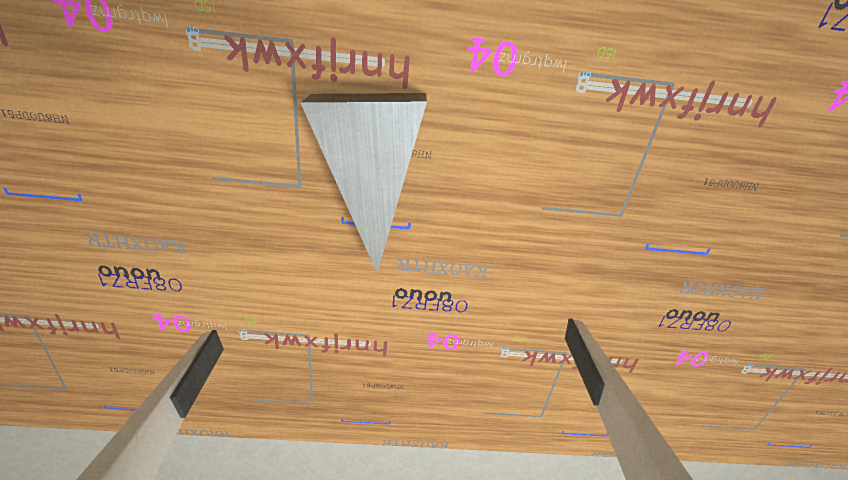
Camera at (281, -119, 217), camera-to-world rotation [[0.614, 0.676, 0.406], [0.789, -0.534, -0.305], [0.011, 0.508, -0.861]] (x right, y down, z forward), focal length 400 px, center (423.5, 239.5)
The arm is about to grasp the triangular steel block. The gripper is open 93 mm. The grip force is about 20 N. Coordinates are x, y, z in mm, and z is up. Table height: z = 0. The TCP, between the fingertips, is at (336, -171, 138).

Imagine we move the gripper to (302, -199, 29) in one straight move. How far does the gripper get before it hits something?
All the way

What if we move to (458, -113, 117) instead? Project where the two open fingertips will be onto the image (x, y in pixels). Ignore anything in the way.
(591, 410) and (829, 402)

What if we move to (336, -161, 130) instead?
(256, 302) and (590, 291)

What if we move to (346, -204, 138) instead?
(177, 406) and (482, 397)

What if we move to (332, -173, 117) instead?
(234, 285) and (534, 275)
